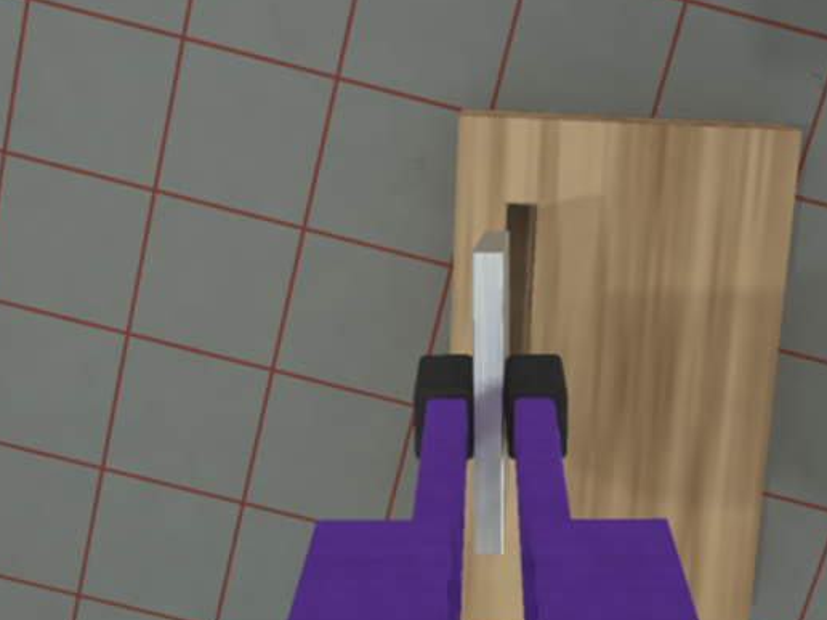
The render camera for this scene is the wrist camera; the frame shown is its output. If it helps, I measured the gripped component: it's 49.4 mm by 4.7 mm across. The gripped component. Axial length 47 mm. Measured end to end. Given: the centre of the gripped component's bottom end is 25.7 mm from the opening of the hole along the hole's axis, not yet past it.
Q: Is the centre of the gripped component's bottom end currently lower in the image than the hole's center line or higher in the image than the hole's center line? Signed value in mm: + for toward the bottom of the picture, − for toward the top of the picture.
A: +1
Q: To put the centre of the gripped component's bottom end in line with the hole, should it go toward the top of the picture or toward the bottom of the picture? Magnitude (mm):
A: 1 mm up
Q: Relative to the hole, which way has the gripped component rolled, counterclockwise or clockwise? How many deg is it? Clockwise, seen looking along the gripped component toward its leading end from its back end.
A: 3.0° counterclockwise
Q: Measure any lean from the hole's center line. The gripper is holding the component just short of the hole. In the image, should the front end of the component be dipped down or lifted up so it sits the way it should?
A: up
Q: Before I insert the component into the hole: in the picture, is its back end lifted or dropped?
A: Lifted
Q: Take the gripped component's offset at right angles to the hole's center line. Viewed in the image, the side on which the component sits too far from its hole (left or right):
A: Left
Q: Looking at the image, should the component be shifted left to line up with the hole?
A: No
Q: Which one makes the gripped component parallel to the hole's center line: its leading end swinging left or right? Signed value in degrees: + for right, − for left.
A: -1.4
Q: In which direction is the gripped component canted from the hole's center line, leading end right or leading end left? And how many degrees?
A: 1.4° right
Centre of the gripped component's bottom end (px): (497, 354)
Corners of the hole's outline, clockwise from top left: (507, 203), (537, 205), (525, 430), (496, 428)
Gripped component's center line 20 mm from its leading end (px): (493, 373)
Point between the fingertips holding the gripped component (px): (490, 386)
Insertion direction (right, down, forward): [0.03, -0.24, 0.97]
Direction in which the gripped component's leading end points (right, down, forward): [0.05, -0.14, 0.99]
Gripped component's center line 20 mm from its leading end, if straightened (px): (496, 384)
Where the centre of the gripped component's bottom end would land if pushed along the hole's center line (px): (498, 322)
